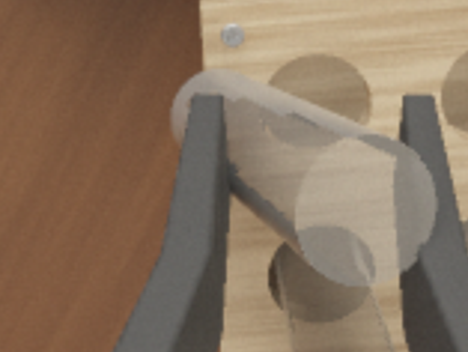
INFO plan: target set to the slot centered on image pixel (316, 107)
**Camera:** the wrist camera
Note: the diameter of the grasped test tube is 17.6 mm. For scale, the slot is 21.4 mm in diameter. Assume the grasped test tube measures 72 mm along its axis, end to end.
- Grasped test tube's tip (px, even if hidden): [216, 115]
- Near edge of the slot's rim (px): [304, 55]
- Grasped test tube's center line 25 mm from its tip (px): [254, 139]
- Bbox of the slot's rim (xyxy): [260, 53, 371, 160]
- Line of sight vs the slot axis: 22°
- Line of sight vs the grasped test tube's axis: 16°
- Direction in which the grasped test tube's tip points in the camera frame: [-0.32, -0.01, 0.95]
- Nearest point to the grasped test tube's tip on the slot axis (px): [319, 116]
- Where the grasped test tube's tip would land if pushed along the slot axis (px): [216, 107]
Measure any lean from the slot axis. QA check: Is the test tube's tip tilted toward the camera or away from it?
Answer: The tip is tilted 9° away from the camera.
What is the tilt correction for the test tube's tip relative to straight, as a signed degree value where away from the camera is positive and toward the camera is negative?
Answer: -9°
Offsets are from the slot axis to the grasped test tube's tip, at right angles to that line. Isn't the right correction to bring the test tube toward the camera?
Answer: No
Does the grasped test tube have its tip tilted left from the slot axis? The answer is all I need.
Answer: Yes
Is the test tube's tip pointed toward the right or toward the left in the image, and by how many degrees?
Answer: Toward the left, 14°
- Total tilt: 17°
